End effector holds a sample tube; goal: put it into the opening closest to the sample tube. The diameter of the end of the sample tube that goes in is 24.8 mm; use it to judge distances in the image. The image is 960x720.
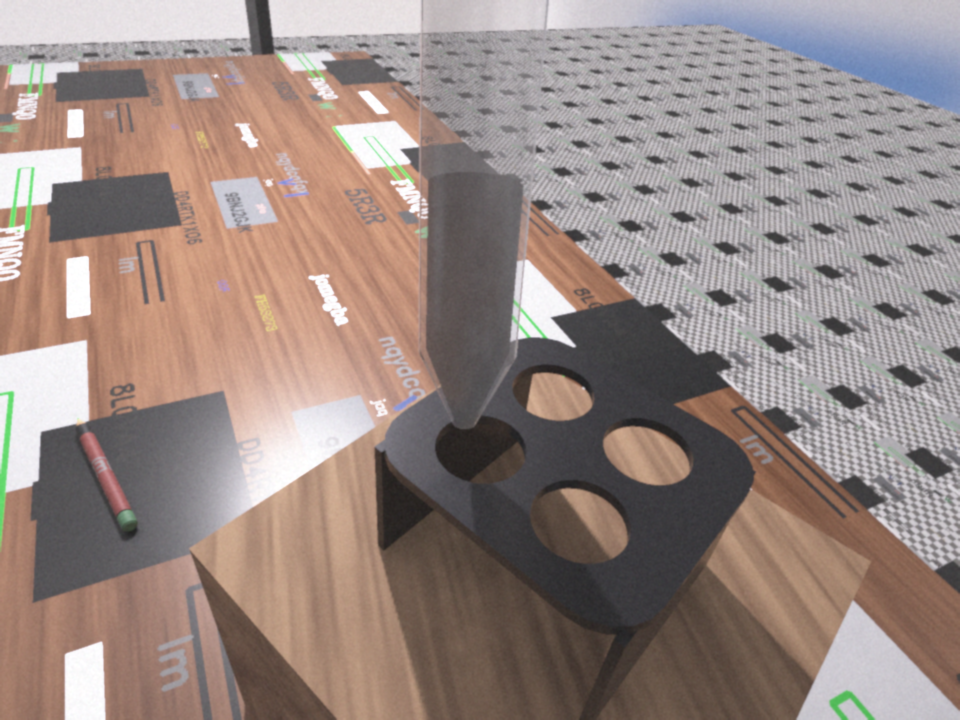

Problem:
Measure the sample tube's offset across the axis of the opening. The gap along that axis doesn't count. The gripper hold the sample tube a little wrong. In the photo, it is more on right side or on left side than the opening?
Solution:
Left side
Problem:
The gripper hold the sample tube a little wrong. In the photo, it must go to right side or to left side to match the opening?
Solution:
Right side
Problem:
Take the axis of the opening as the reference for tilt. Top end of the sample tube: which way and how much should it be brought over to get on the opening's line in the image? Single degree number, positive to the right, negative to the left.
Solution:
2°
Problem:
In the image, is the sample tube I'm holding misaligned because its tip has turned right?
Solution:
Yes
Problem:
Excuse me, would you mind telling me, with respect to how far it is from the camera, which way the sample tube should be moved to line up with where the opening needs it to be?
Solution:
Farther from the camera
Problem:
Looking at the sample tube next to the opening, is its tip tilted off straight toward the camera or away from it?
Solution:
Its tip is tilted off toward the camera.
